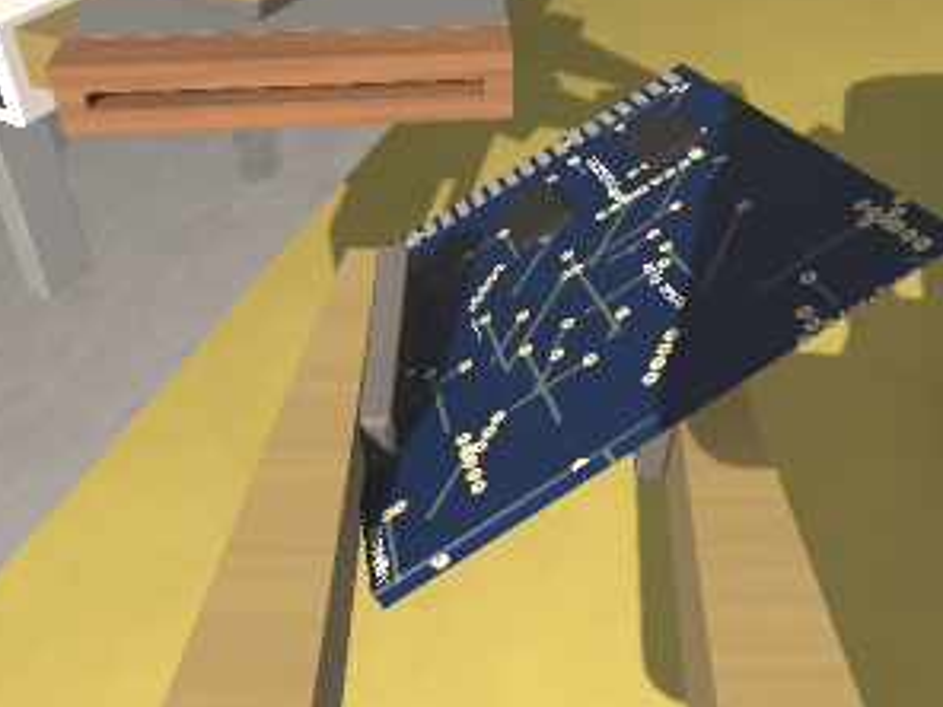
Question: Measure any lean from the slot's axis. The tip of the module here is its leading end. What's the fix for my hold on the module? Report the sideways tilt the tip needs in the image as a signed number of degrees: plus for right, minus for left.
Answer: 6°

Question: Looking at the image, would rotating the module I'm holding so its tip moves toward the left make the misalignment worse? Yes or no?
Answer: Yes

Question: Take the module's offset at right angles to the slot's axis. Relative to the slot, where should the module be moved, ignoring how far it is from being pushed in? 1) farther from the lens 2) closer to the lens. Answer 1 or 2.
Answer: 2

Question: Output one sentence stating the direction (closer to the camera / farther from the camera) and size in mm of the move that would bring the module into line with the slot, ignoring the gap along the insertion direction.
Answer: Move it 1.3 mm closer to the camera.

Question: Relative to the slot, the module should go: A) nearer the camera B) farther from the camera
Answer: A

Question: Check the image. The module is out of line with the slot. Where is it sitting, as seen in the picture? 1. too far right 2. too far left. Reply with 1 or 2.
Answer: 1

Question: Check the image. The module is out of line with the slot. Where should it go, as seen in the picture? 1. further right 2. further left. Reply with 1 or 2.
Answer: 2

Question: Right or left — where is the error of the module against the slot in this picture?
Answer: Right

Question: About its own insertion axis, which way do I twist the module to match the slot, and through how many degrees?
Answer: Clockwise, through 28 degrees.

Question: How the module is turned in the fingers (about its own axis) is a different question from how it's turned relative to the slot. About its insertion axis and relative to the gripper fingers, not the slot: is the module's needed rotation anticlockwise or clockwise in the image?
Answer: clockwise

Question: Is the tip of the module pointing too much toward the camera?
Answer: No

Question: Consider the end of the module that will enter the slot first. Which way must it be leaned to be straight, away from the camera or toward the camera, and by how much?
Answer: Toward the camera, 16°

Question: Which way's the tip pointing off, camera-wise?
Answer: Away from the camera.
